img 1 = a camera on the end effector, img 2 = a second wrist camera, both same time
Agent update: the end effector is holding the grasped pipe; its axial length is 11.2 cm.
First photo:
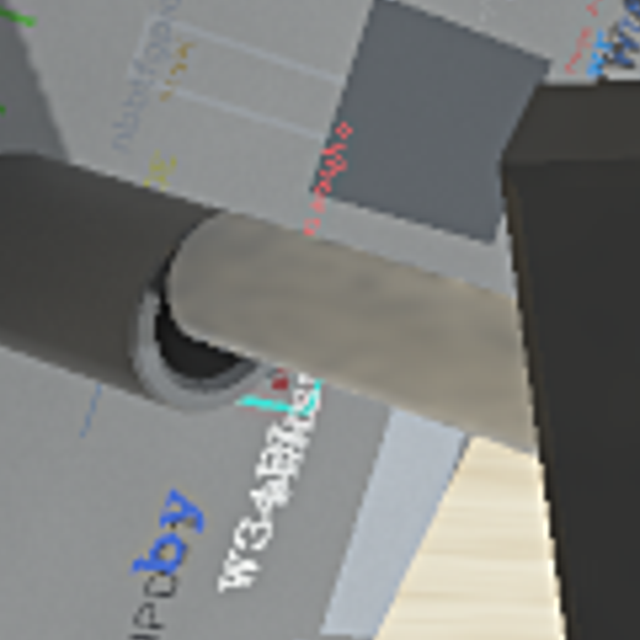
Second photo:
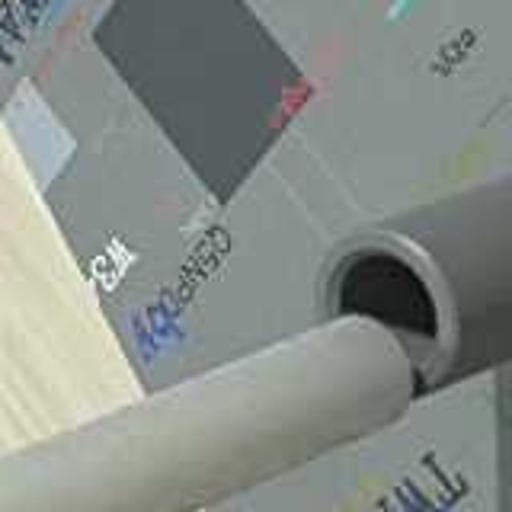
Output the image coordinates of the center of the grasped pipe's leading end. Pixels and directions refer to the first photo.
(224, 277)
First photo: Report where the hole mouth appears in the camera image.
(220, 316)
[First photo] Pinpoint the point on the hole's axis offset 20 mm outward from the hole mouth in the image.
(407, 378)
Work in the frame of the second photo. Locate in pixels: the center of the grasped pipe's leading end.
(364, 372)
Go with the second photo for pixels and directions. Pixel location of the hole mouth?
(381, 316)
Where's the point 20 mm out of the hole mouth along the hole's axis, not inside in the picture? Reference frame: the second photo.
(218, 379)
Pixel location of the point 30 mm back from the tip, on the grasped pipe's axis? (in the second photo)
(115, 478)
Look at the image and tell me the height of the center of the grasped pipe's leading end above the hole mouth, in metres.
0.0024 m
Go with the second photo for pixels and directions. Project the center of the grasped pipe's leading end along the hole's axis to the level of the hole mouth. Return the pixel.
(383, 364)
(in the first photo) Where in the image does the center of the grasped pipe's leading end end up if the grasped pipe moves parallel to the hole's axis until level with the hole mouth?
(202, 270)
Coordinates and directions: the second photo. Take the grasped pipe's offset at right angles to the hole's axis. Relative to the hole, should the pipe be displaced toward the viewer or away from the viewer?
Toward the viewer
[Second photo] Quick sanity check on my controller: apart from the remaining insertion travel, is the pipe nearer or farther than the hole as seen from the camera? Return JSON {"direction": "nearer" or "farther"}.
{"direction": "farther"}
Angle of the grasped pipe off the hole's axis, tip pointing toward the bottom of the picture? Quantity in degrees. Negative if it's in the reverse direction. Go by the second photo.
-1
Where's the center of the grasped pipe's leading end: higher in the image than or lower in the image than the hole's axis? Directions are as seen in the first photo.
Higher
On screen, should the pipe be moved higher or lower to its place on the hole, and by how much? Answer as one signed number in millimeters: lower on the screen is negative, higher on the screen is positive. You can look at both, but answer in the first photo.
-2.8 mm
